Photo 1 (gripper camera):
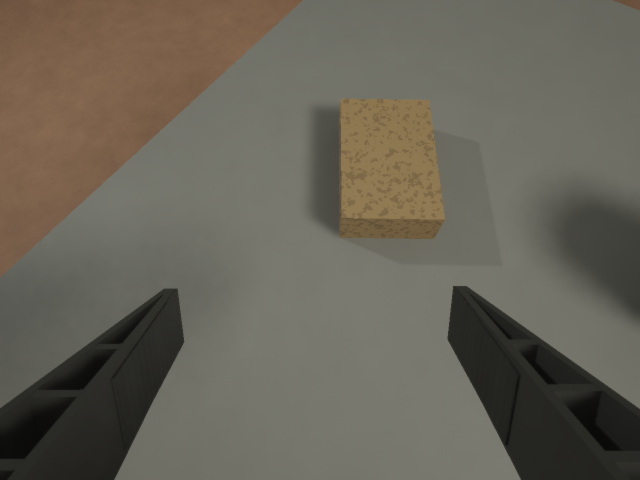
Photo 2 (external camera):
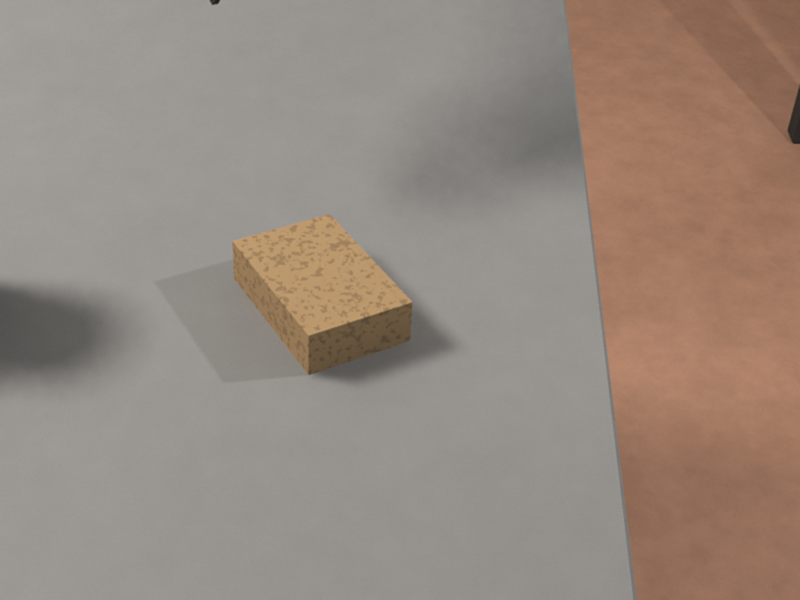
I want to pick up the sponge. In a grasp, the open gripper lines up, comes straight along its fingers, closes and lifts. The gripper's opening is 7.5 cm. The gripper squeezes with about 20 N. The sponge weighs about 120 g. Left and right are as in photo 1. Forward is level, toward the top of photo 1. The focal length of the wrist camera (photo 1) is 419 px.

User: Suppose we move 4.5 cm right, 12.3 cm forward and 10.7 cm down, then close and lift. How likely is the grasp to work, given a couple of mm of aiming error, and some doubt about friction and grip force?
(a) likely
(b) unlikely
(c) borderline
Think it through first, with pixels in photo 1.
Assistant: Open fingertips: [329, 172] and [446, 171]
Their height above the table: 2.1 cm
Way in: clear.
The fingers overlap it by 1.6 cm from their tips.
Width at the pads: 6.1 cm
Once gripped, the pads press on it head-on.
Weight: about 120 g
Center of mass: [385, 166]
The pads can hold that.
Answer: a

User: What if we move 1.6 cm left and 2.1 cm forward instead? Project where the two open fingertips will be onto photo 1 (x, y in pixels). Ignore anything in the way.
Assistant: [139, 247] and [389, 245]

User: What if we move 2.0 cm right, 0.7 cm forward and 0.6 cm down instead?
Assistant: [258, 297] and [508, 295]

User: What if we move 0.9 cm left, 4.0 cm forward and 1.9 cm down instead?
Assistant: [186, 220] and [394, 218]

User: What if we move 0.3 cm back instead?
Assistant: [179, 325] and [451, 323]

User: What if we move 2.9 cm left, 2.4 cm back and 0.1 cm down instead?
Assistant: [53, 409] and [349, 406]

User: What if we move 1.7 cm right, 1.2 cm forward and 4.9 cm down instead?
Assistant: [264, 320] and [453, 318]

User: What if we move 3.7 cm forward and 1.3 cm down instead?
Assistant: [207, 221] and [424, 220]

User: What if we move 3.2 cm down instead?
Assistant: [207, 340] and [424, 338]
